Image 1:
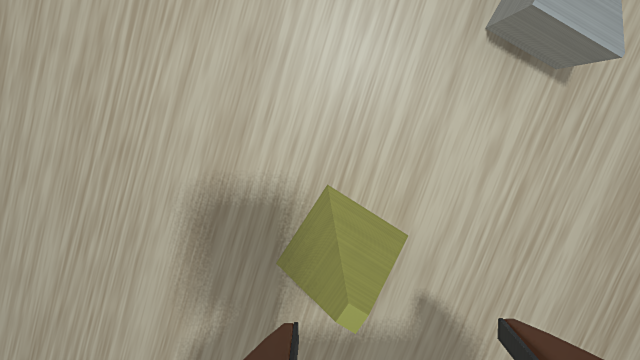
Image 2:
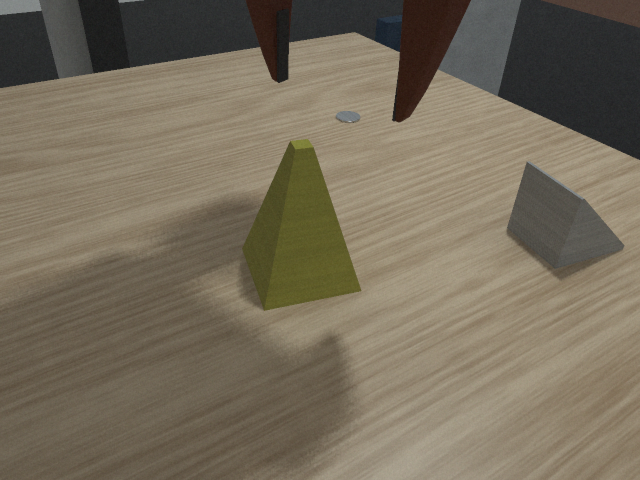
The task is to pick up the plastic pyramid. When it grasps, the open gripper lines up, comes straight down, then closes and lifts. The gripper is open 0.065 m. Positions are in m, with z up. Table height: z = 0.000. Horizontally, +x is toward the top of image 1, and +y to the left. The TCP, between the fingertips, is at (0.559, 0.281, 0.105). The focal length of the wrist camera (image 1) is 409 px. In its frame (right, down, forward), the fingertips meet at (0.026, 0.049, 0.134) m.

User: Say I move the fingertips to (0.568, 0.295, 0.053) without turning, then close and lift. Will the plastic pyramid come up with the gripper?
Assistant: No

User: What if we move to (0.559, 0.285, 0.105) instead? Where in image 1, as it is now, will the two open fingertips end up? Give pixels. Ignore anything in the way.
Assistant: (287, 331) and (486, 327)
